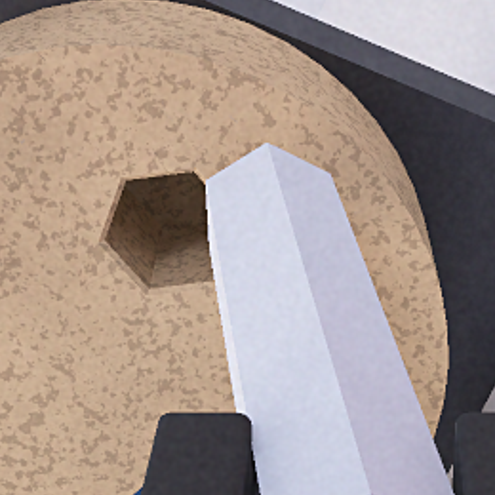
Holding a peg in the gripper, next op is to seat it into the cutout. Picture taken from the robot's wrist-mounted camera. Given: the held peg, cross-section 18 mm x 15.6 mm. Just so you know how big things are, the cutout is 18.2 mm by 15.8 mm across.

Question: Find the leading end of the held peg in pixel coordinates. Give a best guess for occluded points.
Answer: (268,208)
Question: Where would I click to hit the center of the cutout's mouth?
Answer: (170,233)
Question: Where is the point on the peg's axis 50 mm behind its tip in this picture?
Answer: (323,414)
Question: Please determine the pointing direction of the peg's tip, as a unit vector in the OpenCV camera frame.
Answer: [-0.16, -0.53, 0.83]
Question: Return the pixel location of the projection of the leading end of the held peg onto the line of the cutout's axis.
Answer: (165,260)
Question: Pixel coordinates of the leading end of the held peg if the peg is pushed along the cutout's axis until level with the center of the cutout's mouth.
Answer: (269,183)
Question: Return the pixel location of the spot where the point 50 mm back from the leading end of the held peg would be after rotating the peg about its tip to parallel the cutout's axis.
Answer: (261,398)
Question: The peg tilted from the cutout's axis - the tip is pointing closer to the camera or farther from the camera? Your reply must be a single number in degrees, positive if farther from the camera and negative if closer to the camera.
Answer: -1
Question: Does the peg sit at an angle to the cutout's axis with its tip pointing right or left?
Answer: left
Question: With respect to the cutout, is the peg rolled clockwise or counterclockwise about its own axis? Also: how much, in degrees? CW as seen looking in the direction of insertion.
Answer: counterclockwise, 23°
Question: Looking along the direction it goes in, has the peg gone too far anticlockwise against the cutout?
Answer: Yes
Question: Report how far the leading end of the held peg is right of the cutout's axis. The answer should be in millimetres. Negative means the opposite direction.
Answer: 12.2
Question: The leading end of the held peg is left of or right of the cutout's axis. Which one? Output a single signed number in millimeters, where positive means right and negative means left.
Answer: 12.2
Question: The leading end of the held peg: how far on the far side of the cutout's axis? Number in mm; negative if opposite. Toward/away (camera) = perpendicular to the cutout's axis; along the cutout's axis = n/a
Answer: -9.0
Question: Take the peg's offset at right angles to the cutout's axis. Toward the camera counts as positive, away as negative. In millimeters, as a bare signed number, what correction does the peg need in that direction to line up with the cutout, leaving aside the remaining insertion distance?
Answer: -9.0
